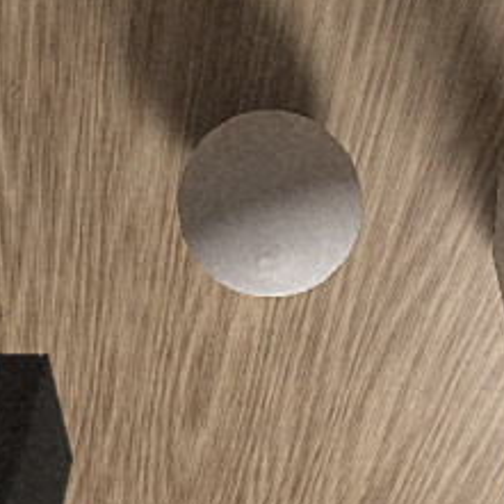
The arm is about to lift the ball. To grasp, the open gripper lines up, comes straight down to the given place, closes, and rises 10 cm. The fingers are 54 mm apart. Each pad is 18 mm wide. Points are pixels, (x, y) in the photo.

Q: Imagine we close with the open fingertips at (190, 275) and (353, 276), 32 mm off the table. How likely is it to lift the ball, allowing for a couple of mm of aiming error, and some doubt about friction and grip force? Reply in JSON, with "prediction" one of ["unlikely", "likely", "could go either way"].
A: {"prediction": "could go either way"}
